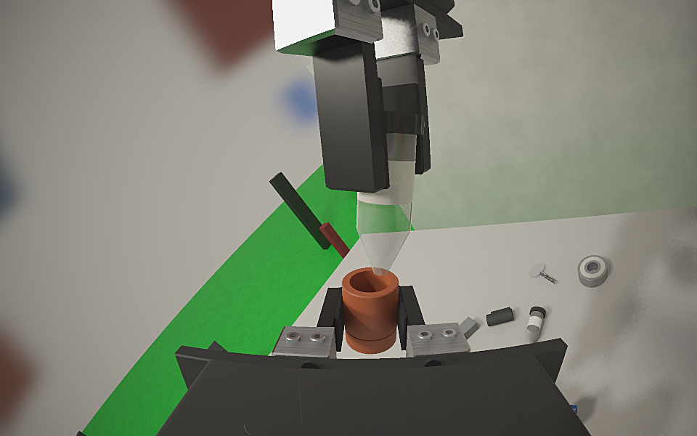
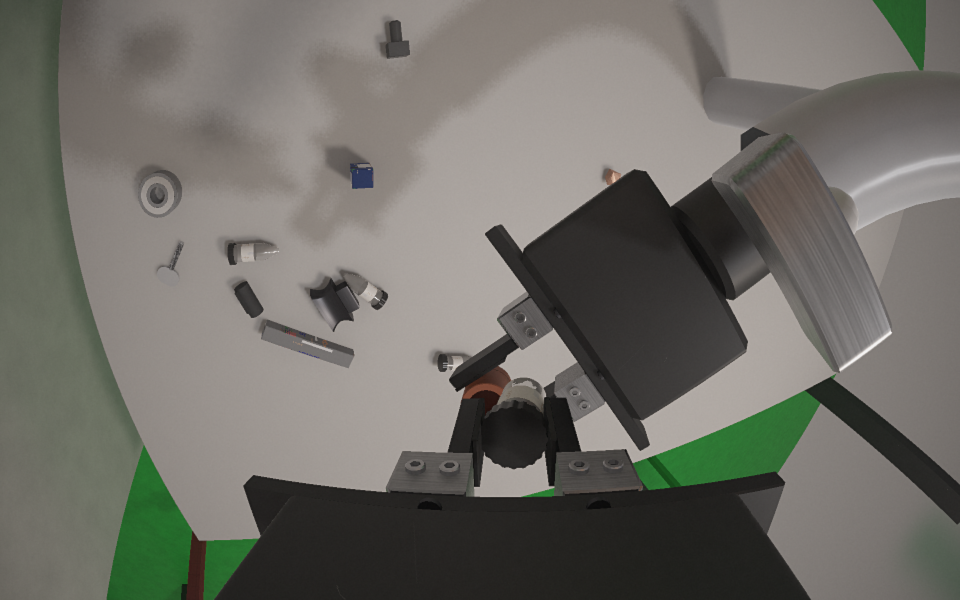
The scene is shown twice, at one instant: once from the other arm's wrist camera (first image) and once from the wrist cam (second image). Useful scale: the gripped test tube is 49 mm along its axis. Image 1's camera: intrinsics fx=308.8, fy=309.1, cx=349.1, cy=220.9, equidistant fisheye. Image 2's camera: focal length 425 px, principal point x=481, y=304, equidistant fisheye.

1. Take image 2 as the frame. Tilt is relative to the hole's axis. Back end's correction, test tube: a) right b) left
a
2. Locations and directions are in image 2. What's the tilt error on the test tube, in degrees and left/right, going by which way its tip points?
7° right
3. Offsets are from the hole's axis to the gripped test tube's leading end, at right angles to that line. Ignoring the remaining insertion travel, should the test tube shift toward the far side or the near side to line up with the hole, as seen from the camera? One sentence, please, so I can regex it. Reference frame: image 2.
It should shift toward the far side.
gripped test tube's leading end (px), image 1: x=380, y=273
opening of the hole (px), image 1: x=370, y=280
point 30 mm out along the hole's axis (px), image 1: x=368, y=212
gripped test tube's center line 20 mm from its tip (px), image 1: x=384, y=211
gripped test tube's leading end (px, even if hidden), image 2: x=527, y=385
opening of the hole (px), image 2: x=486, y=407
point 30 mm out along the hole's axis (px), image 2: x=482, y=436
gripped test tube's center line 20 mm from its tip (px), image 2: x=522, y=403
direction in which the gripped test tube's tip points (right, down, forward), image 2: [0.19, -0.14, 0.97]
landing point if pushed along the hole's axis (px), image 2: x=525, y=372
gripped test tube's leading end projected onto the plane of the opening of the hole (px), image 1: x=380, y=316
